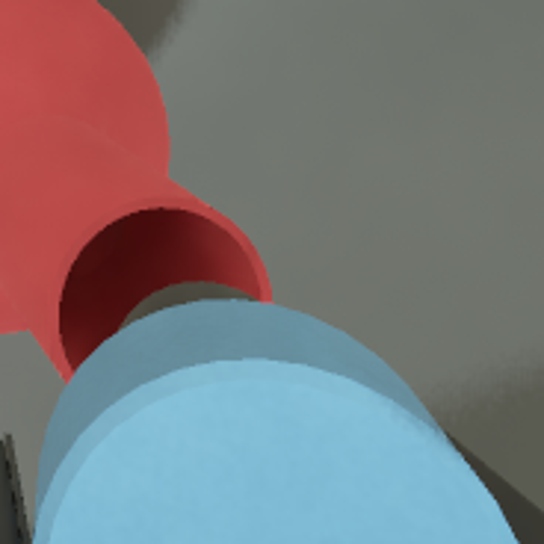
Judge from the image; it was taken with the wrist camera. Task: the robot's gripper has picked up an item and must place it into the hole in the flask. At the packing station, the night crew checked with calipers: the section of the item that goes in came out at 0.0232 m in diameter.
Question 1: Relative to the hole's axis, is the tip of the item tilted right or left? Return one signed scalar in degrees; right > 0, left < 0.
+18
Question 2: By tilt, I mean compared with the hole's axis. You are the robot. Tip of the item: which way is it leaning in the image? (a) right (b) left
a
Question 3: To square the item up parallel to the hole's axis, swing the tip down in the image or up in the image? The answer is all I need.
Up
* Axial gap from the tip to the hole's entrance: 10.8 mm
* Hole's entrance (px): x=161, y=314
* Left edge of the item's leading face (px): x=109, y=374
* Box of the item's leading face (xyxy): [109, 281, 307, 480]
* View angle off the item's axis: 19°
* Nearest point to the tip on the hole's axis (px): x=201, y=353
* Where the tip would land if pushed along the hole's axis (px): x=166, y=339
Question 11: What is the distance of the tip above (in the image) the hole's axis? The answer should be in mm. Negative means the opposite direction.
-2.7
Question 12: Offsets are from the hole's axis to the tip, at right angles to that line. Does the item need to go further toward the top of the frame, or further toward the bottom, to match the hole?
Further toward the top
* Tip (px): x=207, y=380
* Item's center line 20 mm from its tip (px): x=230, y=461
